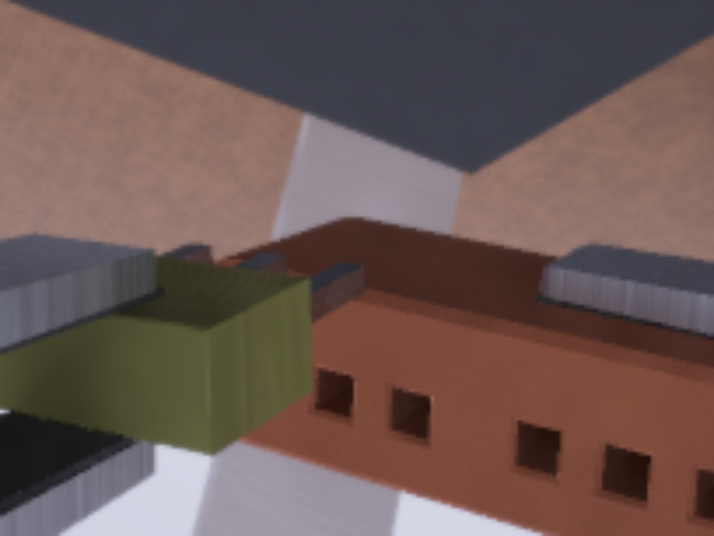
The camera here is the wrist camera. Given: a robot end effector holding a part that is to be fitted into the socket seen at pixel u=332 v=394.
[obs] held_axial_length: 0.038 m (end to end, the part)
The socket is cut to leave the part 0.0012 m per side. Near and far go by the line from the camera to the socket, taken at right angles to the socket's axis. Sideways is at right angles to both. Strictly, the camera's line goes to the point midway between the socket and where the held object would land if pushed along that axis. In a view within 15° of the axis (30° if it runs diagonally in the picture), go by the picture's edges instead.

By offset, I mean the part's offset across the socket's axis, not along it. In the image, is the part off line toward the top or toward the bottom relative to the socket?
Toward the top
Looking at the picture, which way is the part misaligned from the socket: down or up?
Up
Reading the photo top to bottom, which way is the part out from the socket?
Toward the top
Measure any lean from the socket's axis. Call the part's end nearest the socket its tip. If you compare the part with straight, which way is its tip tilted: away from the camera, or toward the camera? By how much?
Toward the camera, 2 degrees
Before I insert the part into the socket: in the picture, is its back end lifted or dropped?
Dropped
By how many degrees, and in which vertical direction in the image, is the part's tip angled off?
3° up
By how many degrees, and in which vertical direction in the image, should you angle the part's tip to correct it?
3° down
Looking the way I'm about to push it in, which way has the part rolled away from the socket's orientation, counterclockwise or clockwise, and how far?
Counterclockwise, 4°.
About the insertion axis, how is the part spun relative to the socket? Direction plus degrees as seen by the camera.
CCW 4°
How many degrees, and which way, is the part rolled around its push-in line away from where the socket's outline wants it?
4° counterclockwise.
